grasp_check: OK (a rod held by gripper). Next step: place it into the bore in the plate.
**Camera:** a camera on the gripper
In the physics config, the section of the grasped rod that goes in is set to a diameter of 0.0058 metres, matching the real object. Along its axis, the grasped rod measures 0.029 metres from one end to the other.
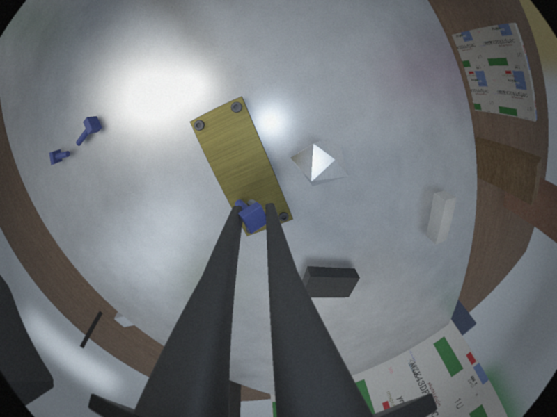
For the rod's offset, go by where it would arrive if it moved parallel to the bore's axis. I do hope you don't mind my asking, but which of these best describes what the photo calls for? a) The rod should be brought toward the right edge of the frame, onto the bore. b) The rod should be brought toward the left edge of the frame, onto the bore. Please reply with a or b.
a
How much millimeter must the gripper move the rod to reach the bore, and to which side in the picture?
9 mm to the right
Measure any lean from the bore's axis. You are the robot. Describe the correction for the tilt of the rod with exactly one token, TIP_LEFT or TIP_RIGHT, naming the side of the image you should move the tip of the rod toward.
TIP_RIGHT
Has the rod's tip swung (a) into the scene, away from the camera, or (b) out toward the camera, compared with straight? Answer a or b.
a
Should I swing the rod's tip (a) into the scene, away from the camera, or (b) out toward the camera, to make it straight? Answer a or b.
b
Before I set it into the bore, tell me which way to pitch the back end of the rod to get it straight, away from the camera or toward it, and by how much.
Away from the camera by 9°
